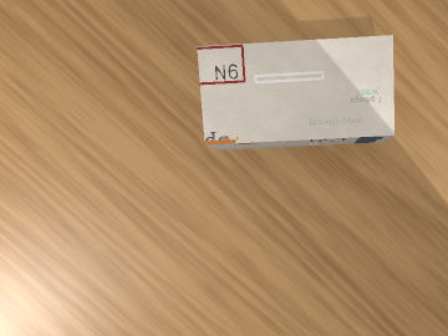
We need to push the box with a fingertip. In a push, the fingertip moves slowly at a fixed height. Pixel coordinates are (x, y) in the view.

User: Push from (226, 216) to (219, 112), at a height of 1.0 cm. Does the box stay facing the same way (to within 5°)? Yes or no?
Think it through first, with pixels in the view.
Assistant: In the view, it goes mostly up.
The center of mass is at (298, 98). Projected to the push's height, it's at (299, 102).
The push's line passes left of the center of mass.
Pushing up, left of the center of mass, turns it clockwise.
Answer: No
